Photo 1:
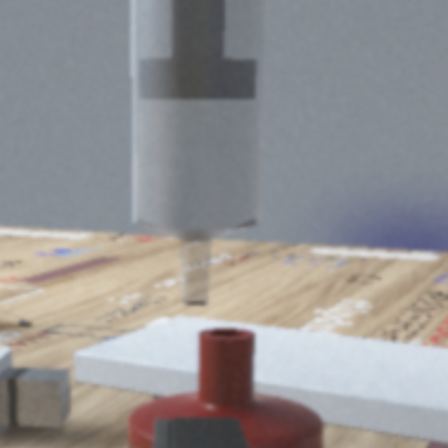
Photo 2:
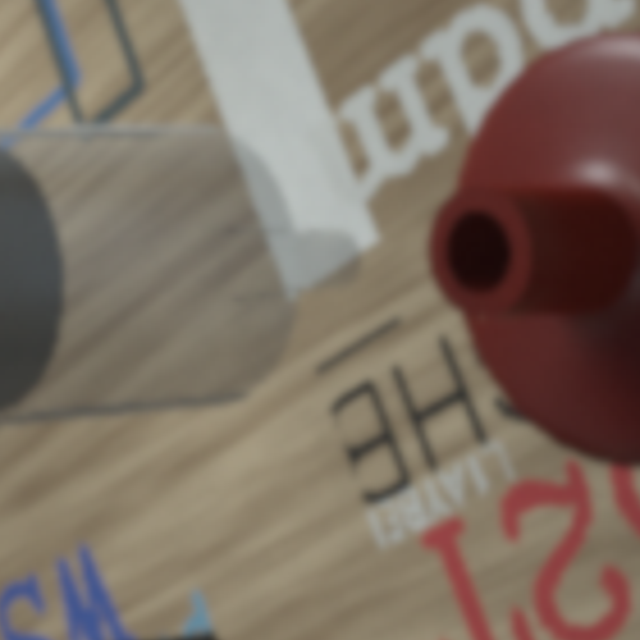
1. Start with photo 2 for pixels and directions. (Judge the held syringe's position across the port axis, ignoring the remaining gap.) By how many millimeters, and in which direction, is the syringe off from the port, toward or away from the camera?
8 mm away from the camera
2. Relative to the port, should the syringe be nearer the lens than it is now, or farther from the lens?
Nearer
